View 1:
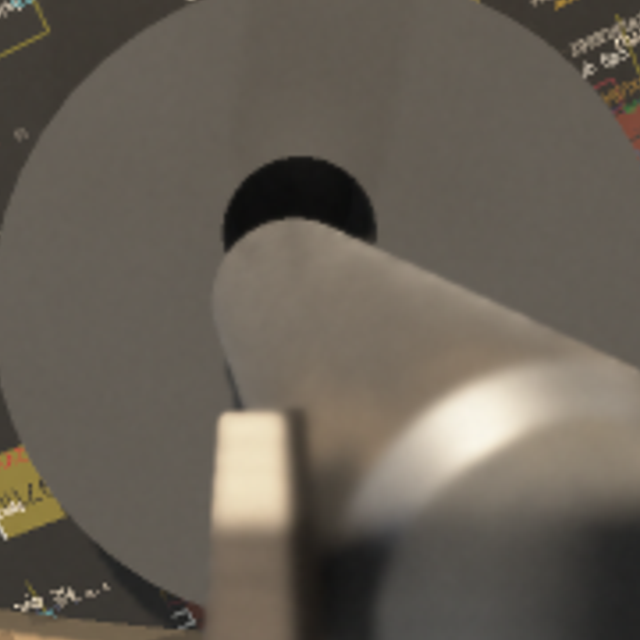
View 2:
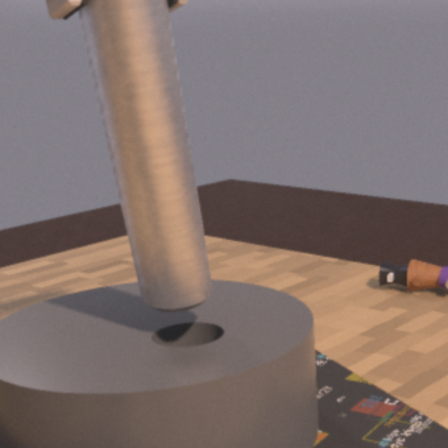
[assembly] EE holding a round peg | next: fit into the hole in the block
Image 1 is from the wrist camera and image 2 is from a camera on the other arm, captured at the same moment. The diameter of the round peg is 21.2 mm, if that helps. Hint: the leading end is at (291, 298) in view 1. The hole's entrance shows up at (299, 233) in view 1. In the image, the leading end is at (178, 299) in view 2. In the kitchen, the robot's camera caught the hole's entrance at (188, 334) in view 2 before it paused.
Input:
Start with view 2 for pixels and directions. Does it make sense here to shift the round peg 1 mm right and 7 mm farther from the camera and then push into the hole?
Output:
No. That move goes the wrong way. Swing the round peg's rear end 3° right and 7° farther from the camera, pivoting on its leading end. Move the round peg 1 mm right and 7 mm closer to the camera. Then guide it straight in.
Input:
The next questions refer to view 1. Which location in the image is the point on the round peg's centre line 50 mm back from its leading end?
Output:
(380, 396)
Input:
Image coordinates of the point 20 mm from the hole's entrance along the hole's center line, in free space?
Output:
(308, 265)
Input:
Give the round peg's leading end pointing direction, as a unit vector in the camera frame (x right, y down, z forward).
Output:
[-0.08, -0.09, 0.99]
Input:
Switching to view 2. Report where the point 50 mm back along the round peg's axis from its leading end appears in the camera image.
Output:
(144, 122)
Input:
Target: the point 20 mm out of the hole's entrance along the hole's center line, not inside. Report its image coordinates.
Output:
(179, 267)
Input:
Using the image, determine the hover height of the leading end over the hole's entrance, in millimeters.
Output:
9 mm
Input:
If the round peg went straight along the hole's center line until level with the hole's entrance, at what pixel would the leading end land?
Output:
(182, 327)
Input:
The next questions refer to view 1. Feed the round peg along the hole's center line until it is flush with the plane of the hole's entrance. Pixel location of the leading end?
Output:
(289, 282)
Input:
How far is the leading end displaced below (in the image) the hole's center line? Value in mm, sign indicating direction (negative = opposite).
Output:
7
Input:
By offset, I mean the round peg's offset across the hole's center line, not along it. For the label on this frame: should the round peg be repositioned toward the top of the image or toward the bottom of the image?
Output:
Top
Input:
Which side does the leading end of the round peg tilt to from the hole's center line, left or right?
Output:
left
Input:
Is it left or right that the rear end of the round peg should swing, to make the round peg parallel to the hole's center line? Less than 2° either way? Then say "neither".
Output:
left
